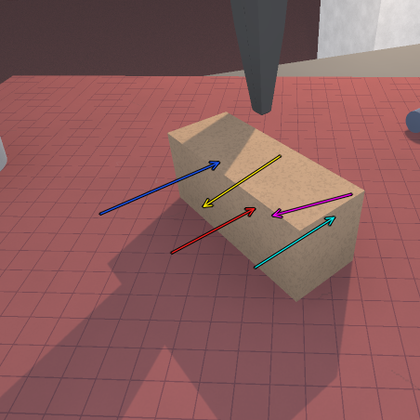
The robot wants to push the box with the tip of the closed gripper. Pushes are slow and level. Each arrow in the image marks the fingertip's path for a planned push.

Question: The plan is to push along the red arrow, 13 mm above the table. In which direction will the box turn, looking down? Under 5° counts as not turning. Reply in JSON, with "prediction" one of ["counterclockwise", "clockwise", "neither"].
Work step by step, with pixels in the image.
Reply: The push goes from [171, 252] to [254, 208].
In the image, it goes mostly right.
The center of mass is at [256, 194]. Projected to the push's height, it's at [257, 207].
The push's line passes through the center of mass.
Pushing right, through the center of mass, slides it with almost no turn.
Answer: {"prediction": "neither"}
